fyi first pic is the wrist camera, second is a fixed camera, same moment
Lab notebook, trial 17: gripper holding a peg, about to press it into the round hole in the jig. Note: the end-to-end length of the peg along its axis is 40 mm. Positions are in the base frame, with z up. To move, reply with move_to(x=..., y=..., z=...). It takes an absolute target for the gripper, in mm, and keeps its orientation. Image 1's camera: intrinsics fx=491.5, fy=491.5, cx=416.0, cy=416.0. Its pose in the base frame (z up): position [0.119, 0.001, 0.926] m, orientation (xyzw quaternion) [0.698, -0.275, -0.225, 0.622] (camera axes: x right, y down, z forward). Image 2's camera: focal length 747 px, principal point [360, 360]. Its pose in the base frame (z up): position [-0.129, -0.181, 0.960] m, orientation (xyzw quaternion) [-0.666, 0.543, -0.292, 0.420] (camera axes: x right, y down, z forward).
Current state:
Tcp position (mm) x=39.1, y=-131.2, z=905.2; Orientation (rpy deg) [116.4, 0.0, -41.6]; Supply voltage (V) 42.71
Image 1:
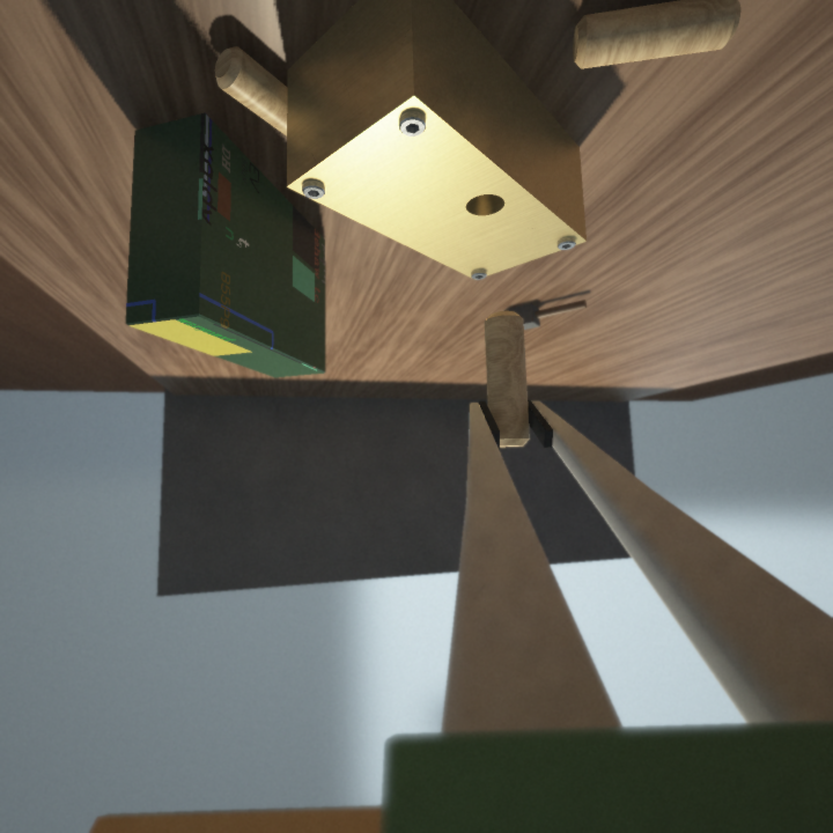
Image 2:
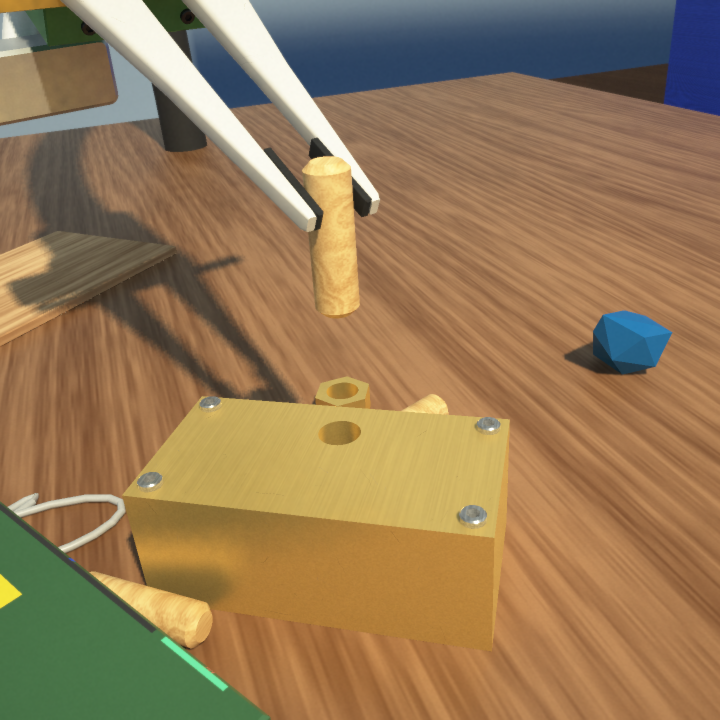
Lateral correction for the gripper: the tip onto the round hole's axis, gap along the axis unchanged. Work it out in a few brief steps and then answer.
Now at x=39.1, y=-131.2, z=905.2
Move by x=-3.5, y=1.7, z=0.0
x: 39.1 - 3.5 = 35.6
y: -131.2 + 1.7 = -129.5
z: 905.2 + 0.0 = 905.2
Final answer: move_to(x=35.6, y=-129.5, z=905.2)

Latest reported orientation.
[116.4, 0.0, -41.6]
